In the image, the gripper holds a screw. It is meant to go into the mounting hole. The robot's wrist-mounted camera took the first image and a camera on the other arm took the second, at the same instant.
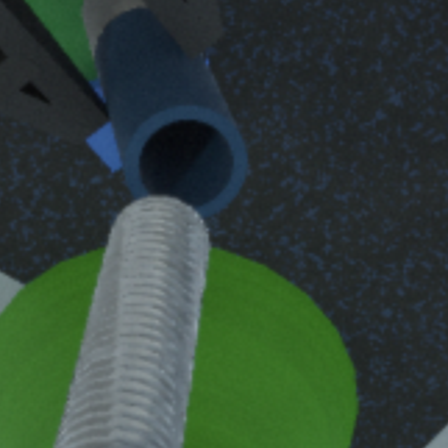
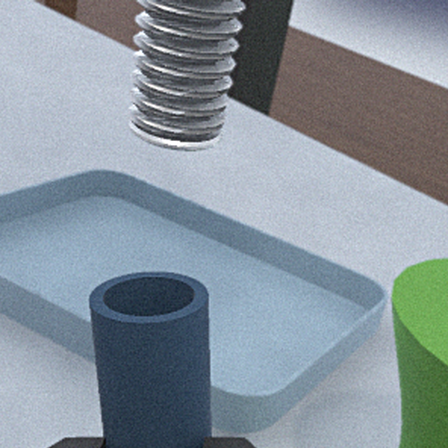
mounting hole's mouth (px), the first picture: [186, 165]
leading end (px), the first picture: [160, 238]
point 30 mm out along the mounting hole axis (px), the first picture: [242, 319]
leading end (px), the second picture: [174, 132]
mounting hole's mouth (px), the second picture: [149, 295]
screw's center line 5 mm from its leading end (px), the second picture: [182, 70]
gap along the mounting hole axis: 15.8 mm
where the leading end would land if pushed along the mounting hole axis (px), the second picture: [182, 308]
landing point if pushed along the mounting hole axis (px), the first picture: [139, 164]
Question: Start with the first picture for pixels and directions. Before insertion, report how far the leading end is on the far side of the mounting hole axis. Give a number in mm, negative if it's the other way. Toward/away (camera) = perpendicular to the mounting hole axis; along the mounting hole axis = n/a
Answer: -1.4
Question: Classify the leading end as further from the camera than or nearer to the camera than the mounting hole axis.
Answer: nearer
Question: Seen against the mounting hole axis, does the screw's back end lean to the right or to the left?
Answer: left
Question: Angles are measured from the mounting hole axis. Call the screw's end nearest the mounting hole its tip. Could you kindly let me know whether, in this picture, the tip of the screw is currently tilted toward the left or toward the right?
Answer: The tip is tilted toward the right.
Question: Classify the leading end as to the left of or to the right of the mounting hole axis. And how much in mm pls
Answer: 4.0 mm left
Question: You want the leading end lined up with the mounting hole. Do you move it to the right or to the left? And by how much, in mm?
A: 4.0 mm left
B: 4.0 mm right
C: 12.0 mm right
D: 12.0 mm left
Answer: B
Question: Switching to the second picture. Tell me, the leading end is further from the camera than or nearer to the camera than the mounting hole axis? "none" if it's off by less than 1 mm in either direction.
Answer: nearer
